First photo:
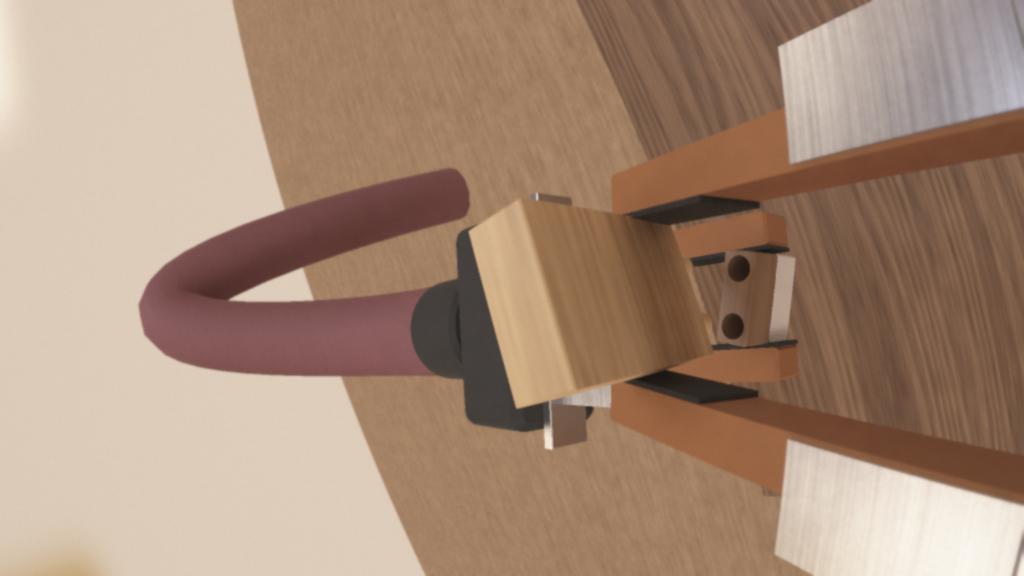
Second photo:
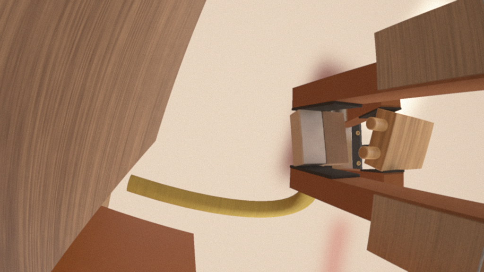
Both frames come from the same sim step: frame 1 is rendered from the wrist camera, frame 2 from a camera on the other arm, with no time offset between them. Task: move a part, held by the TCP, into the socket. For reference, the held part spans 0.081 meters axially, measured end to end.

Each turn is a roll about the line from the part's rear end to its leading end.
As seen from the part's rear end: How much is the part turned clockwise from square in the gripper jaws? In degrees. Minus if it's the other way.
-20

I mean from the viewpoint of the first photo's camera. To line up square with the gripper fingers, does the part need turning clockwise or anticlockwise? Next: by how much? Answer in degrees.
20° clockwise

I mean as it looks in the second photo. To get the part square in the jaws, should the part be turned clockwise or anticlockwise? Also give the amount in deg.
20° anticlockwise

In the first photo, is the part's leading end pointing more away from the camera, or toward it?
Away

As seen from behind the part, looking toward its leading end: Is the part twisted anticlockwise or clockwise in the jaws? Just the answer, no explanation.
Anticlockwise
